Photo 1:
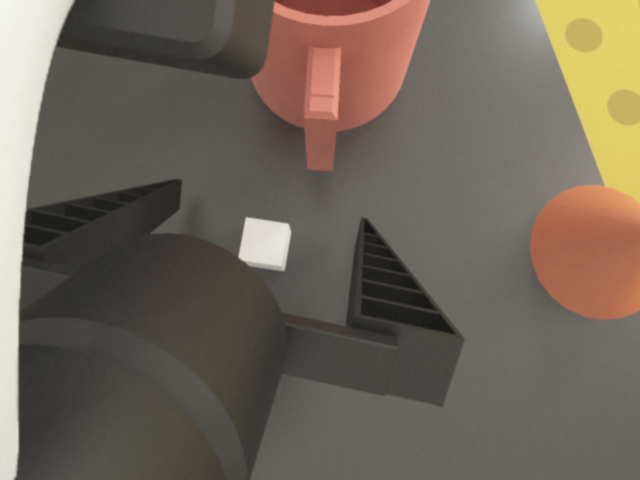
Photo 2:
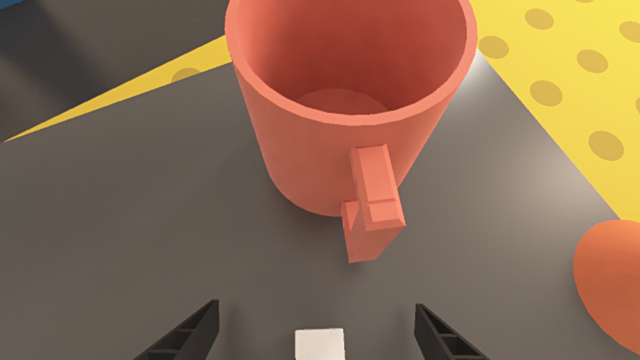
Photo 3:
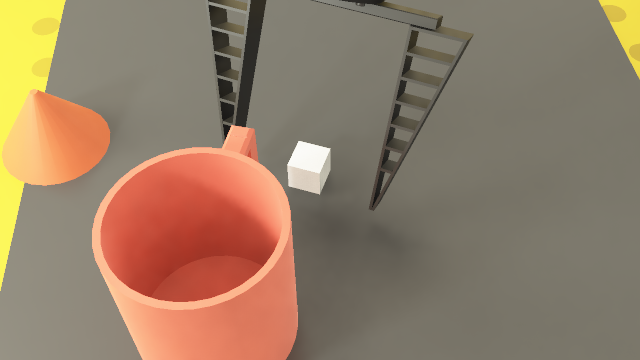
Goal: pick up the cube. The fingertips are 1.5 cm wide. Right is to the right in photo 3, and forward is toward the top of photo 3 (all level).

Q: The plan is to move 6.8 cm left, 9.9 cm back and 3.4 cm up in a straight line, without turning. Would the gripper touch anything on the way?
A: Yes
